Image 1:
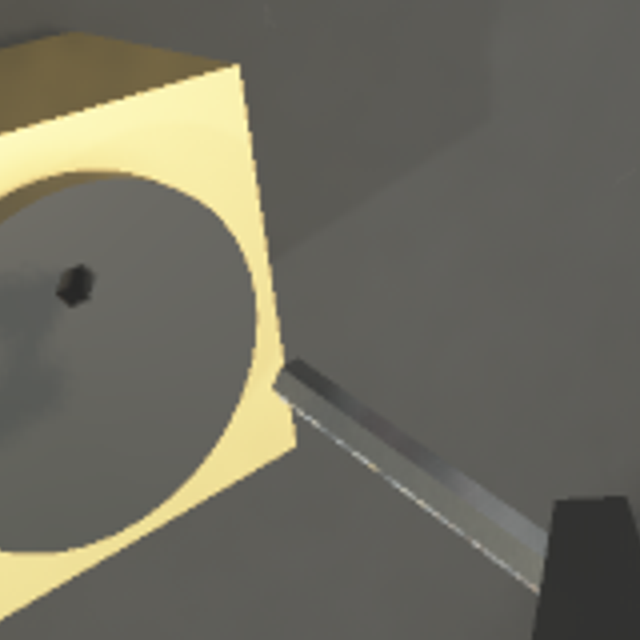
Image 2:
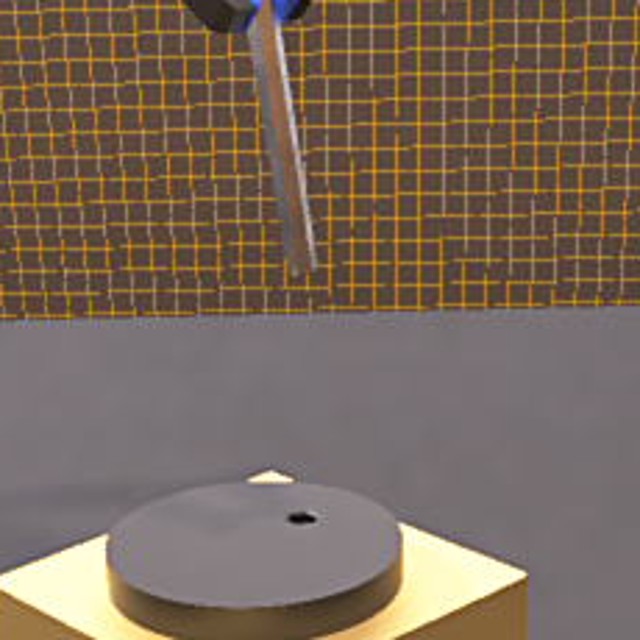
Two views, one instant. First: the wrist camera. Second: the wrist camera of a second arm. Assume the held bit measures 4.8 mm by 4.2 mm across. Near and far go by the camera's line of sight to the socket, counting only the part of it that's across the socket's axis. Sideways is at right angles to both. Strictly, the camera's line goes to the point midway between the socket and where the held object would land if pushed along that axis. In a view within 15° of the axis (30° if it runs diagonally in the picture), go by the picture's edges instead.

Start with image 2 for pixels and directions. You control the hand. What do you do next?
Tilt the held bit's back end 7 degrees right and 7 degrees away from the camera, pivoting on its tip. Shift the held bit 1.6 mm left and 2.1 mm away from the camera. Then slide it straight in.
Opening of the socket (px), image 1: (77, 285)
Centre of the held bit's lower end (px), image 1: (288, 377)
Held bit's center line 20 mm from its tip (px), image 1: (415, 470)
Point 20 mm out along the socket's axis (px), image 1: (155, 326)
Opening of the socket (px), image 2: (302, 517)
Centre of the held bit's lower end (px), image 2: (303, 270)
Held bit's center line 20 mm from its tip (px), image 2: (283, 148)
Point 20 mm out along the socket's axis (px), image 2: (298, 406)
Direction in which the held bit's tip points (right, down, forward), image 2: [0.16, 0.75, 0.64]
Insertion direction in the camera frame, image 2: [0.04, 0.84, 0.54]
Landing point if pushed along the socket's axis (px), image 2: (311, 522)
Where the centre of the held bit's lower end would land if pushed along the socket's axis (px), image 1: (96, 279)

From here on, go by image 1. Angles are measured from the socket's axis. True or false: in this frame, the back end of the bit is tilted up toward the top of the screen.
False
